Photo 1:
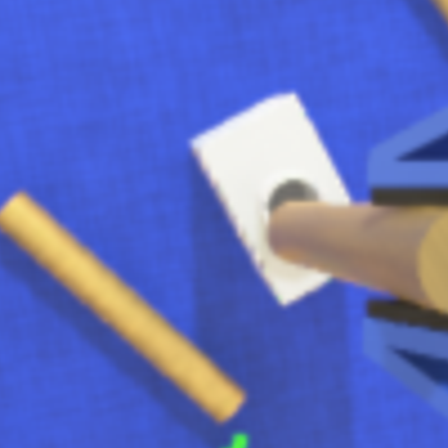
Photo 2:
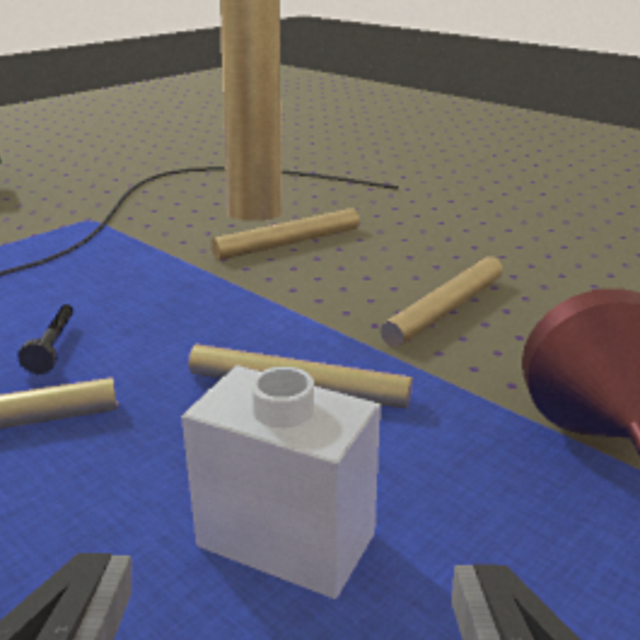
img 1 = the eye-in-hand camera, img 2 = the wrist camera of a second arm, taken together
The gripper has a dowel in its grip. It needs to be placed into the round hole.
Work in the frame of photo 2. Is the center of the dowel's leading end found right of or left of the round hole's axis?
left

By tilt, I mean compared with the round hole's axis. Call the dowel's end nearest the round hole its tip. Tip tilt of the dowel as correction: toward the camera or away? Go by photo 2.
As correction, the tip should be tilted 6° away from the camera.

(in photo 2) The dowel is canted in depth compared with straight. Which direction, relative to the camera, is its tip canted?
Toward the camera

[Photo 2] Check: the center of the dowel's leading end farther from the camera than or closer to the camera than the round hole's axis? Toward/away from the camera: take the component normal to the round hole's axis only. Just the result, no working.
closer

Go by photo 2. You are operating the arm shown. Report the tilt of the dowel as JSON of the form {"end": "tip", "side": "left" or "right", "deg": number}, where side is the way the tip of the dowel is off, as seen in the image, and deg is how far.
{"end": "tip", "side": "left", "deg": 2}
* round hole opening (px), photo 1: [294, 206]
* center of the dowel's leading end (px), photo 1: [296, 232]
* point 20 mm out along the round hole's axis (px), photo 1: [307, 214]
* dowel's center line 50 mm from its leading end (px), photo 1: [374, 246]
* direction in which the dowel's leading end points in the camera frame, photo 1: [-0.24, -0.03, 0.97]
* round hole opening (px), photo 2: [282, 382]
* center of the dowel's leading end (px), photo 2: [253, 213]
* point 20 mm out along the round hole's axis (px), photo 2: [280, 313]
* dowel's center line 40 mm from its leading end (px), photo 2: [250, 15]
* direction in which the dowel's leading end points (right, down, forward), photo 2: [-0.02, 0.92, 0.40]
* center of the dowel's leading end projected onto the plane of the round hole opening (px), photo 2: [262, 392]
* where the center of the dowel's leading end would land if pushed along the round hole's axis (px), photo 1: [267, 210]

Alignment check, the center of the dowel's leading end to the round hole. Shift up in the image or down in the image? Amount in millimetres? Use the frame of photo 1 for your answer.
up, 0.8 mm
